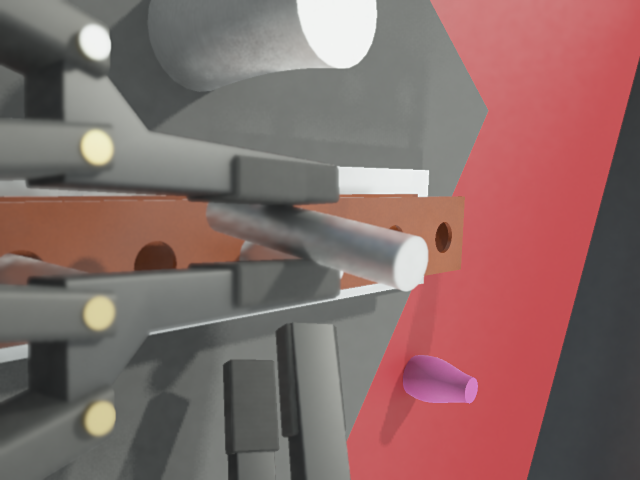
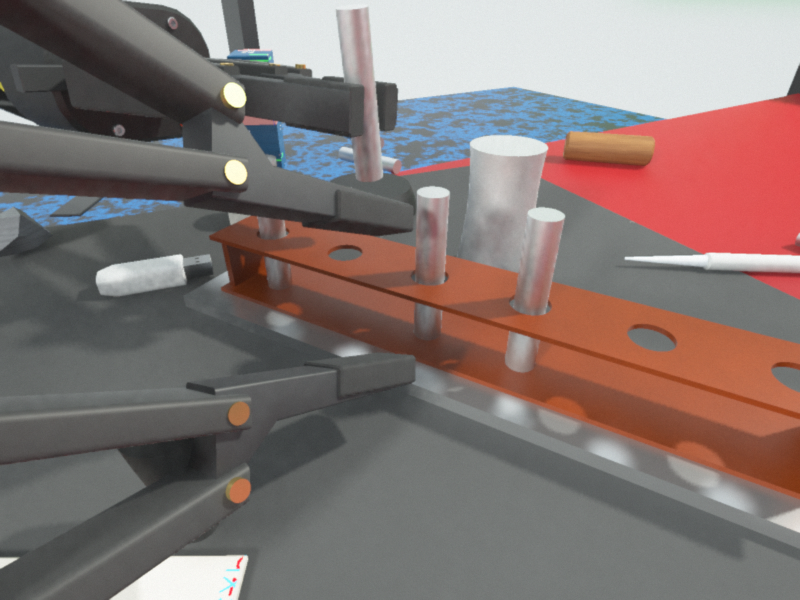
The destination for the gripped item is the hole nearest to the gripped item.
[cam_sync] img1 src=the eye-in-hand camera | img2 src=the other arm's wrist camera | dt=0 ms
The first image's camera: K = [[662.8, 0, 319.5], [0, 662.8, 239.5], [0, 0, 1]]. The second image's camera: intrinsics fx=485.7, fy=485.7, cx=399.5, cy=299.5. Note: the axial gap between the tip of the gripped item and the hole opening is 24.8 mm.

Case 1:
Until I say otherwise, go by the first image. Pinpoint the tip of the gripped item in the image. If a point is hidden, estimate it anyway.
[223, 211]
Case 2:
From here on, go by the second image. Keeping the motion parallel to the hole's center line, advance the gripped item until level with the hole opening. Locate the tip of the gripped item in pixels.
[371, 237]
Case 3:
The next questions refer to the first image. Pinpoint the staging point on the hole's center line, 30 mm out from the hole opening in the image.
[231, 281]
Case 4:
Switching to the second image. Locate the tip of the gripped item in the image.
[369, 176]
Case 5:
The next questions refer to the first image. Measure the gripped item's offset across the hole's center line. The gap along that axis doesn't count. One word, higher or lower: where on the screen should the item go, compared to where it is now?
lower
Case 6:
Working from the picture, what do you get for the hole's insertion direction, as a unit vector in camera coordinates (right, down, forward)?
[-0.74, -0.09, 0.66]
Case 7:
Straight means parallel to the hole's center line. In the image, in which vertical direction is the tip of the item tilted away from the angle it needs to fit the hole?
Up
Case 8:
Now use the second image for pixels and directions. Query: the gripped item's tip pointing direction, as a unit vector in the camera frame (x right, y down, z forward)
[0.06, 0.79, 0.62]
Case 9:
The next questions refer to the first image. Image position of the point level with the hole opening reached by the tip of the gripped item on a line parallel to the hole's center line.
[161, 205]
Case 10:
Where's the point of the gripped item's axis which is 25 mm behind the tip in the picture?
[298, 232]
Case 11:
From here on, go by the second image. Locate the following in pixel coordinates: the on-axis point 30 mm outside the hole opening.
[340, 173]
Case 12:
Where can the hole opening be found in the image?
[345, 252]
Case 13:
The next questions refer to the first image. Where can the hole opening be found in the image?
[155, 266]
